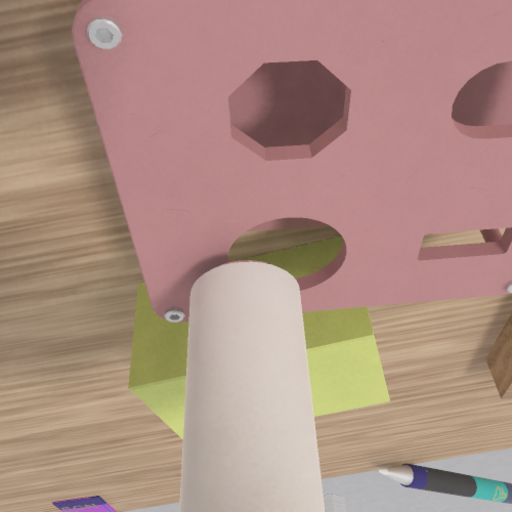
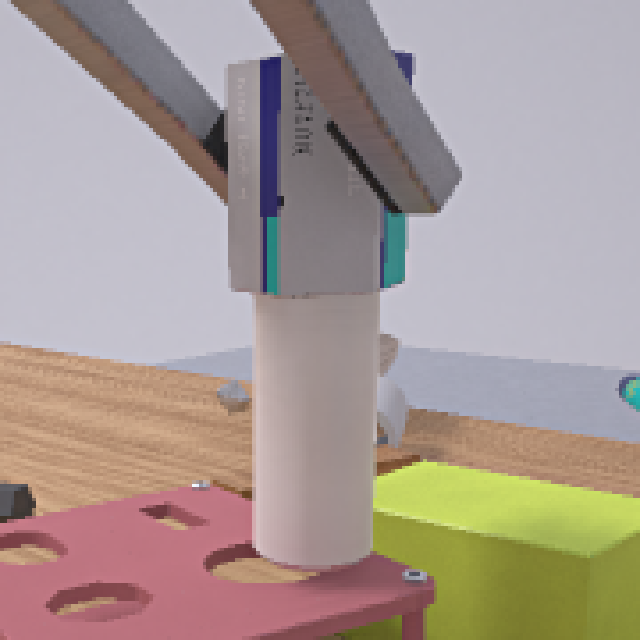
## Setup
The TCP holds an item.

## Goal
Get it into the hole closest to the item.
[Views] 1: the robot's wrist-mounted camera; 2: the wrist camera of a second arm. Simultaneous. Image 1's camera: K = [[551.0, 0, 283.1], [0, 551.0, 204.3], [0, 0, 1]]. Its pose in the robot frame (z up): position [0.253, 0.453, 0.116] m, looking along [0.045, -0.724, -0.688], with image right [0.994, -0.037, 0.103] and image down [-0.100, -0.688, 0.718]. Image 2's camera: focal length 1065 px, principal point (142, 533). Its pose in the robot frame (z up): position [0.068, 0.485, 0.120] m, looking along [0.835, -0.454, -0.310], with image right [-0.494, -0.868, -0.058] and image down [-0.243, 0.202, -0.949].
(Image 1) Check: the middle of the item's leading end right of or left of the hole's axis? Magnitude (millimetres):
left, 10.8 mm
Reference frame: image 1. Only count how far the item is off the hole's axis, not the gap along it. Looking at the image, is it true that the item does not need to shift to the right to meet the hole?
No
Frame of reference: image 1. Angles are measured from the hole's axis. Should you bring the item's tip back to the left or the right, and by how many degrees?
The left, 1.7°
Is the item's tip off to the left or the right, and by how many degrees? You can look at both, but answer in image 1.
The right, 1.7°
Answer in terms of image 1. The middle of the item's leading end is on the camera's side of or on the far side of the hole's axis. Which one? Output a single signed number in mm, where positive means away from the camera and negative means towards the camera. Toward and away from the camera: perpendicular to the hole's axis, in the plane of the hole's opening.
5.5
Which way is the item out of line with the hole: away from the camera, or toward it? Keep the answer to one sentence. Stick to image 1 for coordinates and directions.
It is out of line away from the camera.
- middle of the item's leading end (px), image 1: (245, 288)
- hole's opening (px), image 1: (287, 258)
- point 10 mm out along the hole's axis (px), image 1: (292, 292)
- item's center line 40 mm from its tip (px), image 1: (250, 461)
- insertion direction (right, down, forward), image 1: [-0.10, -0.72, 0.69]
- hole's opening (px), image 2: (265, 561)
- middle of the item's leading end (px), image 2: (313, 554)
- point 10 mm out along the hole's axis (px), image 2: (264, 520)
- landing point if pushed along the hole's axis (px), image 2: (313, 568)
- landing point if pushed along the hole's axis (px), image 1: (244, 276)
